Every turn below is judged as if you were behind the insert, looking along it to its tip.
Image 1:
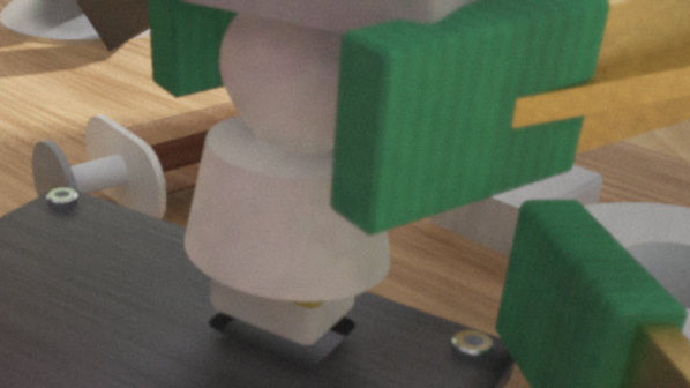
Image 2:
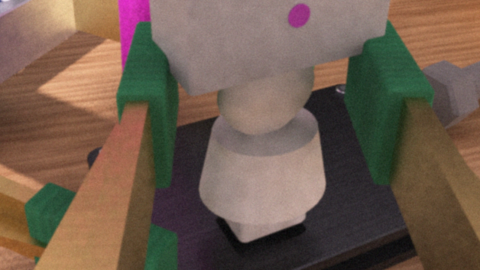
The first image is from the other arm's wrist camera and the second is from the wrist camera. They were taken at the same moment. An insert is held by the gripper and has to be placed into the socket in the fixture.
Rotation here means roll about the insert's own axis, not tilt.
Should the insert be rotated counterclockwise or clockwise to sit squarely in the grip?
Clockwise
